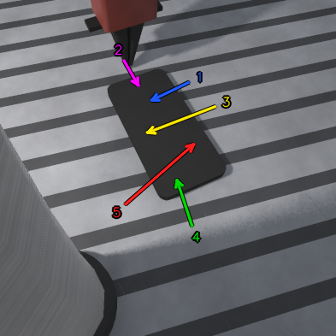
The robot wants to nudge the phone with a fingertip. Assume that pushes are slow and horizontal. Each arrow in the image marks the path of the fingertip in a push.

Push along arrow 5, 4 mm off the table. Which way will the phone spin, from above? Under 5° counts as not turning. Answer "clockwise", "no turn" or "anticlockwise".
anticlockwise
